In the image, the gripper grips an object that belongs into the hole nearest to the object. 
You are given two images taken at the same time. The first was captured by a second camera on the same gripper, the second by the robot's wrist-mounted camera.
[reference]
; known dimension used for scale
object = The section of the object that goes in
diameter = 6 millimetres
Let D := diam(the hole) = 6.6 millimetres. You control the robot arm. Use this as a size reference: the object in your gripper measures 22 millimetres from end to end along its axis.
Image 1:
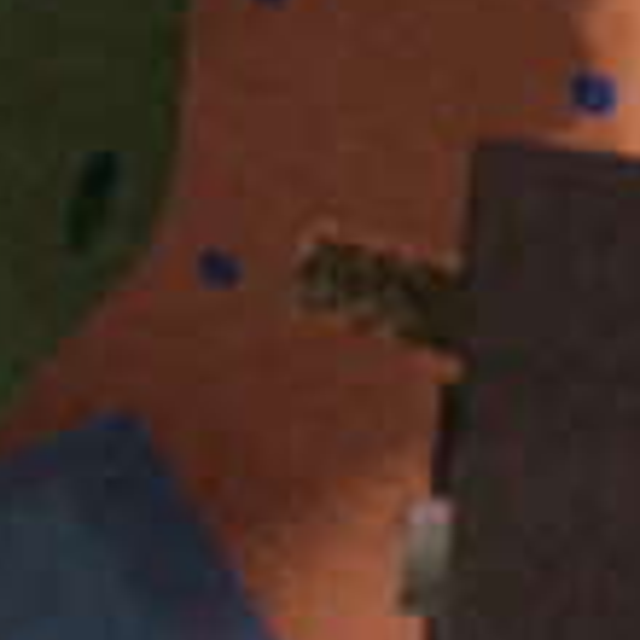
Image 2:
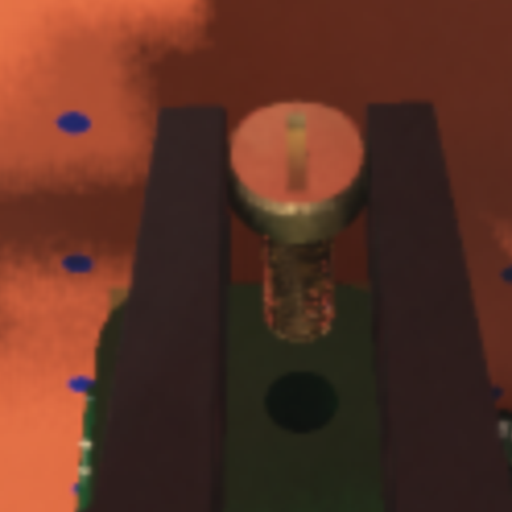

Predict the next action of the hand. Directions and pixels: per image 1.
It's lined up and straight, so push it straight in.
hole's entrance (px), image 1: (91, 201)
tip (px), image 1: (308, 266)
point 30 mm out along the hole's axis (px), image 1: (570, 342)
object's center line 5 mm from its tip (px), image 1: (388, 290)
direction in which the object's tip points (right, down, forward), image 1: [-0.94, -0.27, 0.22]
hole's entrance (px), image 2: (301, 401)
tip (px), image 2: (299, 315)
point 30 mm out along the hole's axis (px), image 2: (297, 198)
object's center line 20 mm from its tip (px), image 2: (297, 170)
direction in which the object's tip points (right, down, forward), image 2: [0.02, 0.64, 0.77]
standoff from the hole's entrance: 13.9 mm
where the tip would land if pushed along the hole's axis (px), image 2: (301, 402)
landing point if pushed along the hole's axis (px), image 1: (90, 202)
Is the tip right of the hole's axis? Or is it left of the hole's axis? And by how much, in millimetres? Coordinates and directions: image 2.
0.0 mm
